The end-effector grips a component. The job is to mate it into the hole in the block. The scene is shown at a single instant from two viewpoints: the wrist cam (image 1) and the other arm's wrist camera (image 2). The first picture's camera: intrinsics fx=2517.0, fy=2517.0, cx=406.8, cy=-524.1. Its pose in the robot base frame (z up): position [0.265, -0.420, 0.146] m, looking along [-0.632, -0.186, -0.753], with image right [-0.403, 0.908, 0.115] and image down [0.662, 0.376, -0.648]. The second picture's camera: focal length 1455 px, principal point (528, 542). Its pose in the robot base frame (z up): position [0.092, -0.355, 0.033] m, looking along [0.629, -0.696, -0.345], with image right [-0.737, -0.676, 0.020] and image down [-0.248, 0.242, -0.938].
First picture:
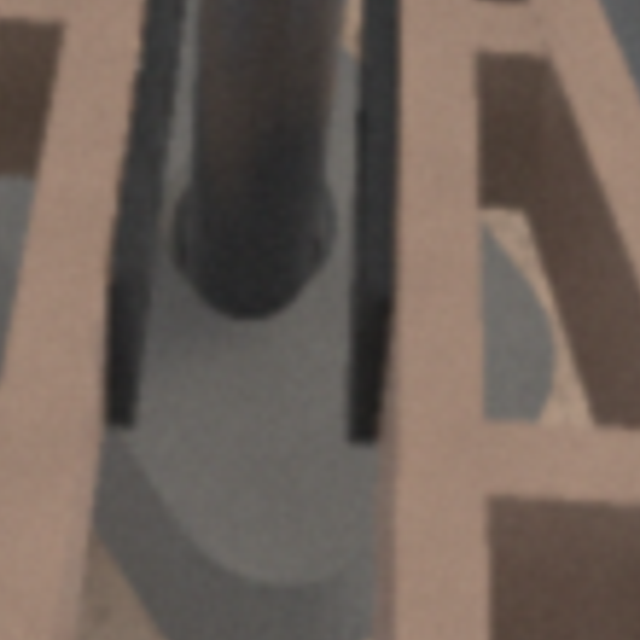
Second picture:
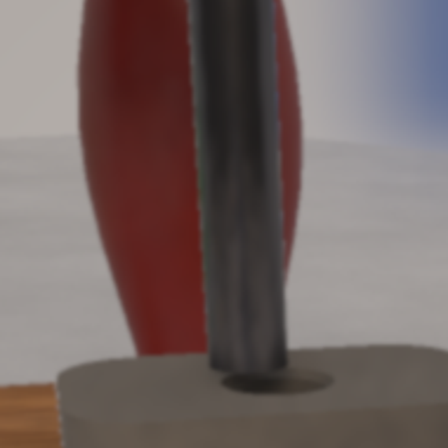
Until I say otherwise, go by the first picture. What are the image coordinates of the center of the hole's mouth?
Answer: (248, 219)
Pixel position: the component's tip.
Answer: (249, 258)
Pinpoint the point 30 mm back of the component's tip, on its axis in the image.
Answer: (270, 25)
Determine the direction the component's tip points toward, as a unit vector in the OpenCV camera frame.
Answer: [-0.08, 0.64, 0.77]
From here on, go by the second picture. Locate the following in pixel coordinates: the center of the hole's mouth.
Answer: (278, 381)
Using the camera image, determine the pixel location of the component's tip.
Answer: (248, 365)
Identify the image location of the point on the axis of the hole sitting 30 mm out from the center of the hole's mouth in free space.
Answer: (265, 52)
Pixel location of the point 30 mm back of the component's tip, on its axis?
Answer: (232, 36)
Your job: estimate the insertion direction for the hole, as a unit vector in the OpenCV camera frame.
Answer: [-0.02, 0.94, 0.35]
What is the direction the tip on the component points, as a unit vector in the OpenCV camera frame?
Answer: [-0.01, 0.95, 0.31]
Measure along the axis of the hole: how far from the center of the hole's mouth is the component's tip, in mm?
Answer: 1 mm
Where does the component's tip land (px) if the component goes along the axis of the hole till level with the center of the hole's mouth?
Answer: (249, 378)
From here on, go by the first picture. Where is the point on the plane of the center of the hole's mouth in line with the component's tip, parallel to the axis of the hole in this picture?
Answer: (247, 267)
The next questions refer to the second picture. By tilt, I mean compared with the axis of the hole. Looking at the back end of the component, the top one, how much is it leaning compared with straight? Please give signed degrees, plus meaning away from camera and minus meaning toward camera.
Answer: +2°
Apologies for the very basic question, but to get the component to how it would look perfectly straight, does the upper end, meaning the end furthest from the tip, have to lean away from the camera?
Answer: No
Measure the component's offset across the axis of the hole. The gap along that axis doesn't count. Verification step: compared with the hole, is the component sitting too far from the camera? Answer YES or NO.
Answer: YES
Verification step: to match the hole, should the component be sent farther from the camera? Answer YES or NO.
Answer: NO
